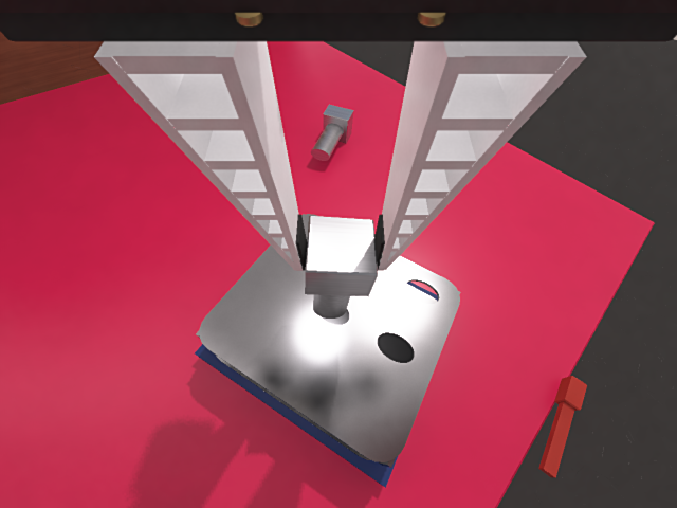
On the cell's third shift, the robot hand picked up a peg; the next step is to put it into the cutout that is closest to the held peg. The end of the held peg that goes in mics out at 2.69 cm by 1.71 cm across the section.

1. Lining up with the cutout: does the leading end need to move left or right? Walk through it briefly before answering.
Leading end at (329, 308), cutout at (332, 311)
Gap along the axis ≈ 0.7 mm
Pushed straight in, it lands at (329, 309)
Its miss has a component of 2.9 px left
Scale that way ≈ 1.25 px/mm
Offset = 2.9 / 1.25 = 2.3 mm
Answer: right
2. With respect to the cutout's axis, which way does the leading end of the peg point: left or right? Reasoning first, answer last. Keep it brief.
Leading end at (329, 308)
50 mm back along its center line: (335, 278)
If it were straight, that would be at (332, 277)
The difference has a component of 3.3 px right
At about 1.52 px/mm, that's 3.3 / 1.52 = 2.2 mm
Its rear end leans asin(2.2 / 50) = 3° that way, so its leading end points left
Answer: left
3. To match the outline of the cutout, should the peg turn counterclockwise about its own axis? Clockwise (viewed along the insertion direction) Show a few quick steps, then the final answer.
Across its leading end, its midline runs from (313, 308) to (346, 309)
Matched to the cutout, that would run from (315, 300) to (344, 317)
So it's rolled about 30° counterclockwise
Answer: no
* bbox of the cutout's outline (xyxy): [315, 297, 349, 325]
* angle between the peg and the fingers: 8 degrees
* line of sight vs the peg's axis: 24 degrees
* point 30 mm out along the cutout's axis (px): (334, 294)
